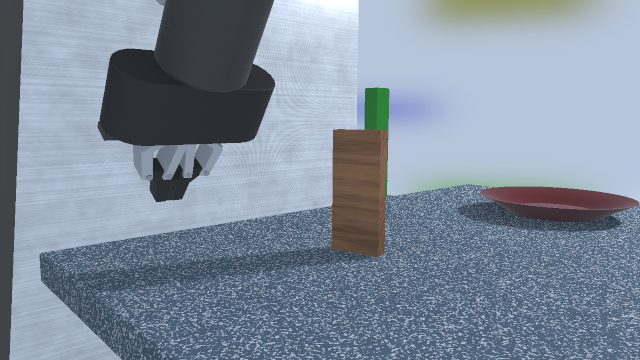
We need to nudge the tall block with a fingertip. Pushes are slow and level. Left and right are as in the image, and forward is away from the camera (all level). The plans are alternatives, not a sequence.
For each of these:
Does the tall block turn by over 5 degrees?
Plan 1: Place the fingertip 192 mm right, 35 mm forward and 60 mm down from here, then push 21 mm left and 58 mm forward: Yes
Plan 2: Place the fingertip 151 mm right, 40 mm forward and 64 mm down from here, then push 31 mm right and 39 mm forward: Yes
